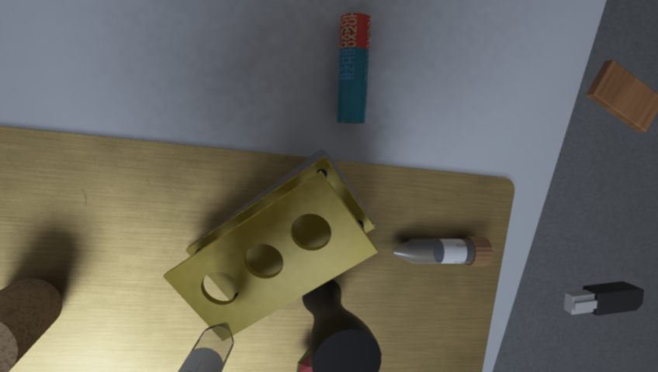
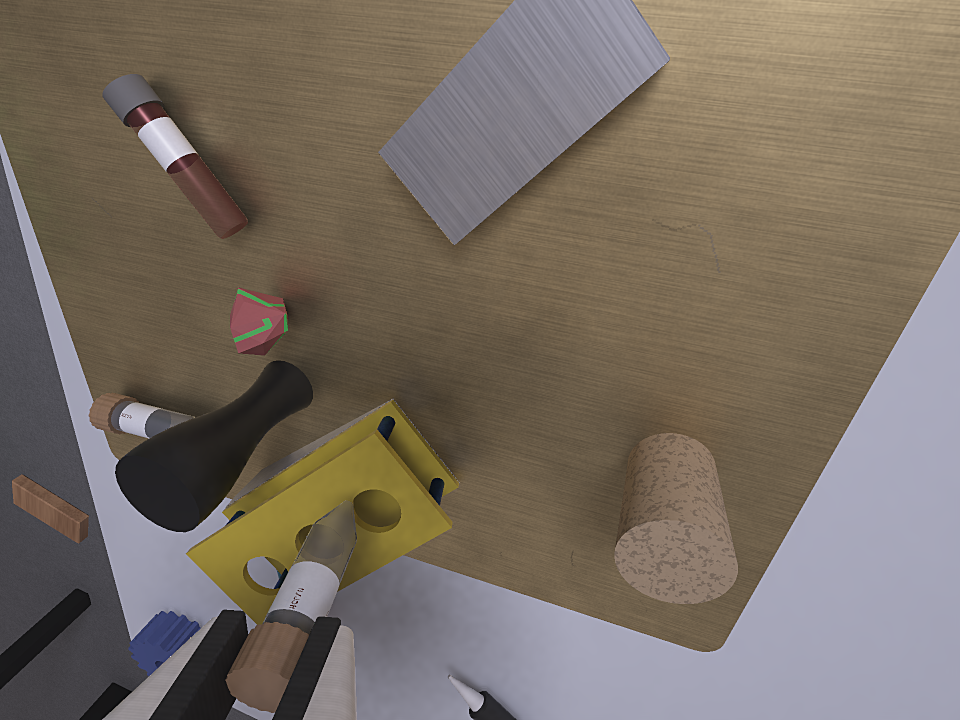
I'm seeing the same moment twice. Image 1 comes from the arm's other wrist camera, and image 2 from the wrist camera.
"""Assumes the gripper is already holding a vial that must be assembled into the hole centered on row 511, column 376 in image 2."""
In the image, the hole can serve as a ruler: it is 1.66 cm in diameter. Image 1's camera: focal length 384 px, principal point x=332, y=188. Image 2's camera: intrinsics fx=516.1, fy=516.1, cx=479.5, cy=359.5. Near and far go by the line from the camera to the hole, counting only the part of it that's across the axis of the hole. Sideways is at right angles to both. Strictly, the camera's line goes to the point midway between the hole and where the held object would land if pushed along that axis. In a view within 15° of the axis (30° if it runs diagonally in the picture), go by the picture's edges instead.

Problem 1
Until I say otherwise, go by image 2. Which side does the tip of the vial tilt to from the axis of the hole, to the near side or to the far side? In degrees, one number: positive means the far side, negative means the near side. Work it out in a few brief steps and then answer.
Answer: Tip at x=347, y=504
50 mm back along its center line: x=271, y=672
If it were straight, that would be at x=277, y=646
The difference has a component of 29.9 px to the far side
At about 3.47 px/mm, that's 29.9 / 3.47 = 8.6 mm
Its back end leans asin(8.6 / 50) = 10° that way, so its tip points to the near side
Final answer: -10
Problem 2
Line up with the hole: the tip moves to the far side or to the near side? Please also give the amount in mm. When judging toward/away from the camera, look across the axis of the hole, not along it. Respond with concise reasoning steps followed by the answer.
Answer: Image 2: tip at x=347, y=504, hole at x=376, y=511
Image 1: tip at x=225, y=325, hole at x=219, y=288
Let g be the gap along the axis, d the offset away from image 2's camera, and s the offset to the right in image 2
s ≈ -8.8 mm
In image 2 it looks 1.0 mm out along the axis: 0.61 g + 0.79 d + 0.03 s = 1.0
In image 1 it looks 11.8 mm out along the axis: 0.62 g - 0.78 d + 0.08 s = 11.8
Solving: g = 11.3 mm, d = -7.1 mm
Final answer: far side, 7.1 mm
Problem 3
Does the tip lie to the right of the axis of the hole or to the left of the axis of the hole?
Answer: left
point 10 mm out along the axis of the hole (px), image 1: x=211, y=302
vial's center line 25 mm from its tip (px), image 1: x=205, y=362
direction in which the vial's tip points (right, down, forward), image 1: [0.00, -0.16, 0.99]
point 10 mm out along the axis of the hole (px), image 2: x=368, y=531
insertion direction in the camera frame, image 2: [0.05, -0.32, 0.94]
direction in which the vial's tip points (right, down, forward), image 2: [0.10, -0.47, 0.87]
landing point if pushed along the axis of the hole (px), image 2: x=358, y=483
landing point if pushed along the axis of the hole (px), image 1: x=233, y=308
